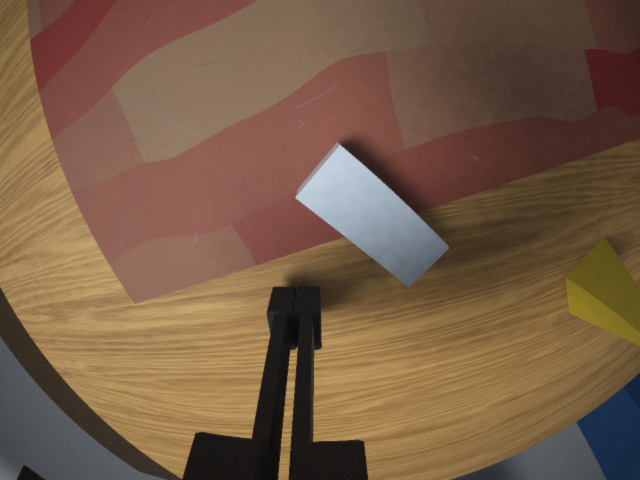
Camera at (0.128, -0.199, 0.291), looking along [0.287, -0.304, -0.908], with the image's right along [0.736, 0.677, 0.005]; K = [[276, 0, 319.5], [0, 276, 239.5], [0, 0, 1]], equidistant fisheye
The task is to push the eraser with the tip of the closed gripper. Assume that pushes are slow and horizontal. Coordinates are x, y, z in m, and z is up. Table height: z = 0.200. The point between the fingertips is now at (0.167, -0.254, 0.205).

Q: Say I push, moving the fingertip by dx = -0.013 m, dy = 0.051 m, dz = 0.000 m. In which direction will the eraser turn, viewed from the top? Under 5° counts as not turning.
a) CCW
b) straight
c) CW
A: c

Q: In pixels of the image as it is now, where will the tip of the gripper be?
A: (370, 187)

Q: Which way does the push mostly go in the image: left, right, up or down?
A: up

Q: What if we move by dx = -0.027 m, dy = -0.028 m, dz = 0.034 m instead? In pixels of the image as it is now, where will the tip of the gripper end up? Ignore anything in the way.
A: (176, 368)
